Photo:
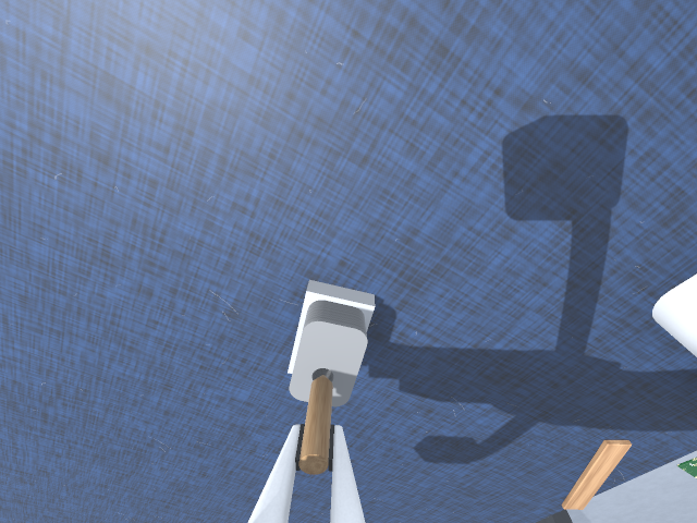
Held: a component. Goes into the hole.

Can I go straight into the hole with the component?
Yes. It's lined up and straight, so slide it straight in.
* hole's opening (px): [322, 377]
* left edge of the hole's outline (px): [312, 376]
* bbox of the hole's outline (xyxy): [312, 368, 333, 385]
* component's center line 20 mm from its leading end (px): [319, 408]
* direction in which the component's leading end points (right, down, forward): [0.00, -0.35, 0.94]
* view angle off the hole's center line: 42°
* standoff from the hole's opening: 0.2 mm
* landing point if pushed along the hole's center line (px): [323, 376]
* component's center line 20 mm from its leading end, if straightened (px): [319, 408]
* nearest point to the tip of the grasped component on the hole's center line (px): [322, 377]
